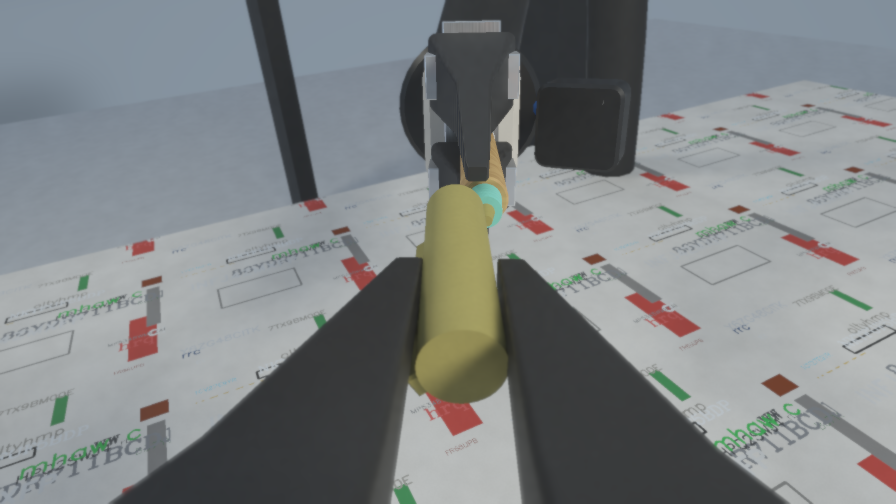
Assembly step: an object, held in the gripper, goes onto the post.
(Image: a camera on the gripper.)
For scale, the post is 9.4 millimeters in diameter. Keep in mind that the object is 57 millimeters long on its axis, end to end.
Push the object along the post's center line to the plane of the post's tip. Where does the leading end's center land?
[455, 208]
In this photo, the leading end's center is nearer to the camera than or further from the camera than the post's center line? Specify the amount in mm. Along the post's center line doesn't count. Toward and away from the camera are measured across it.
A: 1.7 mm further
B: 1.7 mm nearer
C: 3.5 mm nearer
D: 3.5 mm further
C
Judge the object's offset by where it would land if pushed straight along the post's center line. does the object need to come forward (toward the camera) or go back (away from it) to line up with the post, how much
back, 3.5 mm
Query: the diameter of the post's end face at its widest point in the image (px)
12 px
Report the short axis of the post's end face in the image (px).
11 px
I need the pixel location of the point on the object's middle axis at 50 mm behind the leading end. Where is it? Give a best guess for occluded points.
[461, 337]
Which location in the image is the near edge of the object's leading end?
[453, 184]
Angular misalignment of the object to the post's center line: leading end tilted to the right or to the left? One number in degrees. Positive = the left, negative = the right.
1.7
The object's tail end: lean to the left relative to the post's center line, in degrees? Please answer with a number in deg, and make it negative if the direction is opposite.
-1.7
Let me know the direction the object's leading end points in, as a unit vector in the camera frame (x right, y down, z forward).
[-0.01, -0.46, 0.89]
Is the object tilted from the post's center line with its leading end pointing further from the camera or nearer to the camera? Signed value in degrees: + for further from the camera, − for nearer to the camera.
-4.0
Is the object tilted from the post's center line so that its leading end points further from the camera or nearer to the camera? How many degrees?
Nearer, 4.0°
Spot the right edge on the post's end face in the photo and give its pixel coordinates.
[492, 221]
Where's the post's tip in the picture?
[486, 221]
